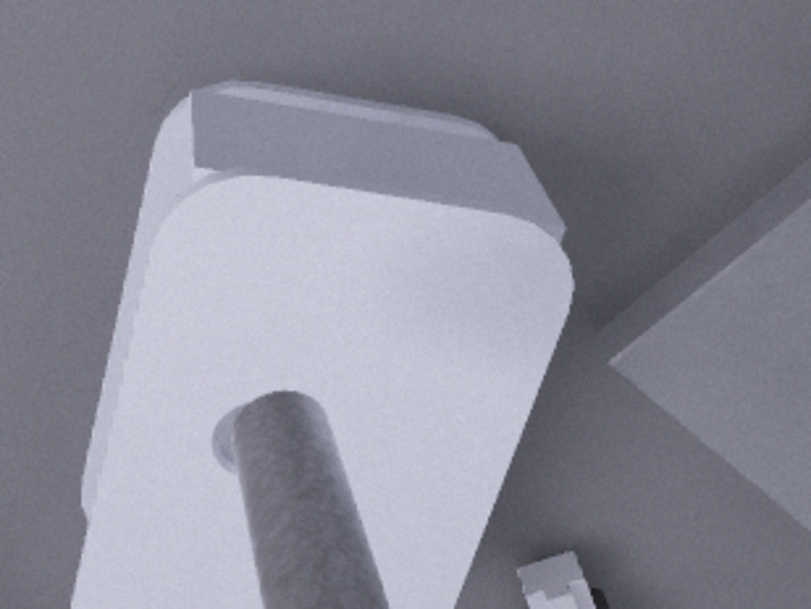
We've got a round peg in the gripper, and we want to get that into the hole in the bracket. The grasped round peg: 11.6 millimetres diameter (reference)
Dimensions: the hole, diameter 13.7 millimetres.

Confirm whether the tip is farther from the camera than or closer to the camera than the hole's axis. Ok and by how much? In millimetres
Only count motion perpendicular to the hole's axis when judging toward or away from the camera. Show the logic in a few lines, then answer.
Tip at [278, 424], hole at [262, 440]
Gap along the axis ≈ 28.0 mm
Pushed straight in, it lands at [260, 278]
Its miss has a component of 160.9 px closer to the camera
Scale that way ≈ 5.55 px/mm
Offset = 160.9 / 5.55 = 29.0 mm
Answer: Closer, 29.0 mm
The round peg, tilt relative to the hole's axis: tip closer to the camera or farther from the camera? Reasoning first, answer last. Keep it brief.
Tip at [278, 424]
20 mm back along its center line: [311, 554]
If it were straight, that would be at [296, 569]
The difference has a component of 12.5 px closer to the camera
At about 7.4 px/mm, that's 12.5 / 7.4 = 1.7 mm
Its back end leans asin(1.7 / 20) = 5° that way, so its tip points farther from the camera
Answer: Farther
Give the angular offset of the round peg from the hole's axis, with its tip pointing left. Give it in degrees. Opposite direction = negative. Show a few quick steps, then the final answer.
Tip at [278, 424]
20 mm back along its center line: [311, 554]
If it were straight, that would be at [296, 569]
The difference has a component of 16.7 px right
At about 9.99 px/mm, that's 16.7 / 9.99 = 1.7 mm
Its back end leans asin(1.7 / 20) = 5° that way, so its tip points left
Answer: +5
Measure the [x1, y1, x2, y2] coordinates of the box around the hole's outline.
[217, 404, 307, 475]
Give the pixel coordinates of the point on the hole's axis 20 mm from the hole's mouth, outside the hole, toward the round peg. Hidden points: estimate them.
[274, 552]
